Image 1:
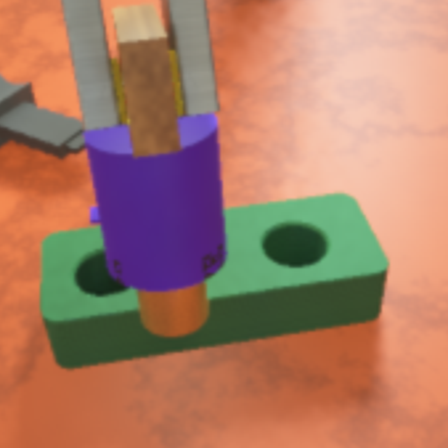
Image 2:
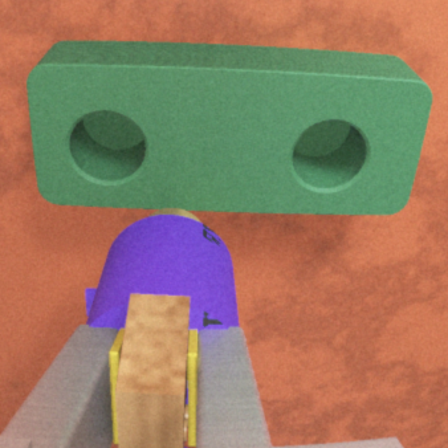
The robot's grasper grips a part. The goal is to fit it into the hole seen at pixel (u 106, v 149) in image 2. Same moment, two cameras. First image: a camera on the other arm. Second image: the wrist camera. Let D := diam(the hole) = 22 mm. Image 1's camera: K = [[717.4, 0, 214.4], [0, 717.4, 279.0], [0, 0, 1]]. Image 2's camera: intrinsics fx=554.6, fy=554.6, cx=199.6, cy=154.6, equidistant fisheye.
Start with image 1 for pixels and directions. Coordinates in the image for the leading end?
(175,316)
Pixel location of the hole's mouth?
(107,271)
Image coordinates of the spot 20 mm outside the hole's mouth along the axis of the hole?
(97,223)
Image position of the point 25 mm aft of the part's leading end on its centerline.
(166,245)
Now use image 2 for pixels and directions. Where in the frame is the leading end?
(172,237)
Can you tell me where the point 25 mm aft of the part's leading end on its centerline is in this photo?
(168,280)
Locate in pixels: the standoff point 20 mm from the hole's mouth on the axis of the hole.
(94,186)
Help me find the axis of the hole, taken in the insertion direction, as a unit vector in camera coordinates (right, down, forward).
[0.00, -0.47, 0.88]
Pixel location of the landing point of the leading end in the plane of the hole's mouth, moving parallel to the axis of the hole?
(173,232)
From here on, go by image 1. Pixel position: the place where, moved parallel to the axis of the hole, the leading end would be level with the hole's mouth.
(175,322)
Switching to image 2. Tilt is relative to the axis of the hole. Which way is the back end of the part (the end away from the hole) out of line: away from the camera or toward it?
Toward it
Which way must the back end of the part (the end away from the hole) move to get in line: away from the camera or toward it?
Away from the camera
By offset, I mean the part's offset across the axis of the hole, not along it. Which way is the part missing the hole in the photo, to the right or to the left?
It's missing it to the right.
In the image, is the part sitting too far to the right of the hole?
Yes
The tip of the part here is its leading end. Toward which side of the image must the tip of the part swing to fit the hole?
Left
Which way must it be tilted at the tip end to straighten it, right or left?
left
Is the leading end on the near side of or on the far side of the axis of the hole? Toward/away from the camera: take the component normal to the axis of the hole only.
Far side
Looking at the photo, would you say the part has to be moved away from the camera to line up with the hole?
No
